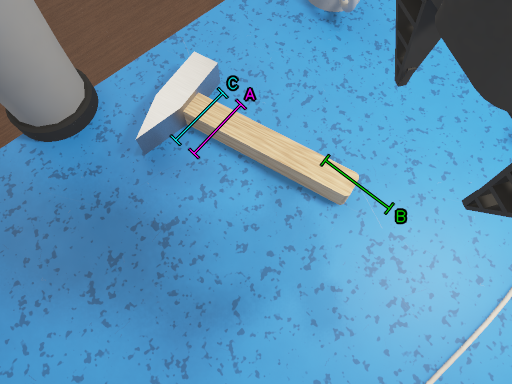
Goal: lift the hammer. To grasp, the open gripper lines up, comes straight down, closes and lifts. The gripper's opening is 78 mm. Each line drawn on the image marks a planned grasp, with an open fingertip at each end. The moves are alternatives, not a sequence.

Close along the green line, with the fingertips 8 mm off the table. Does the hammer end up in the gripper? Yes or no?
No

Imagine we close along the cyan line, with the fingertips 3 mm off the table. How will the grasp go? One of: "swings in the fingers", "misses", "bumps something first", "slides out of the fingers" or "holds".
holds
